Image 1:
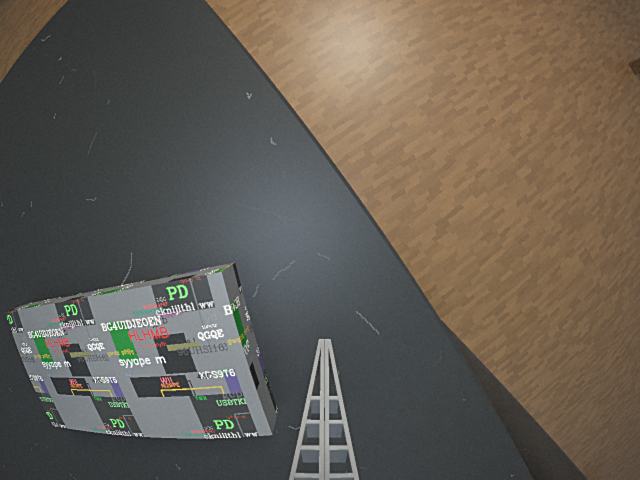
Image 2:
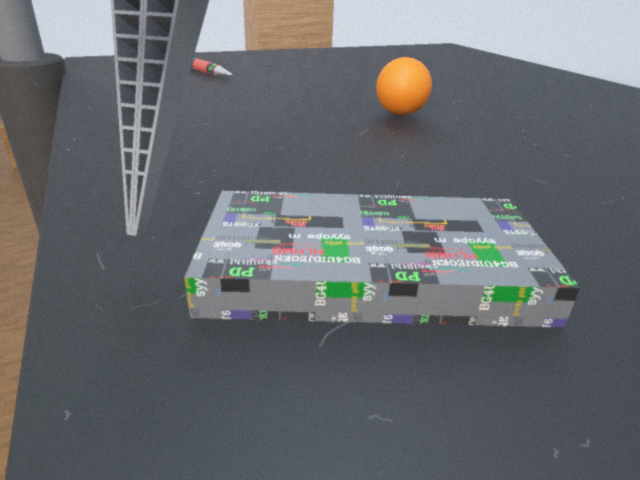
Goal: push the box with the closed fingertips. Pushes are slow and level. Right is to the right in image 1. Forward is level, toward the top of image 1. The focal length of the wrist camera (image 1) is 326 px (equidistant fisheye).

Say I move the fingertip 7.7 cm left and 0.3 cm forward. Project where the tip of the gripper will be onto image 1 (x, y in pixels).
(164, 330)

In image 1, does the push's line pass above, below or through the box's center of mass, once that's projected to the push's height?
Above it

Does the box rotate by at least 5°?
Yes.
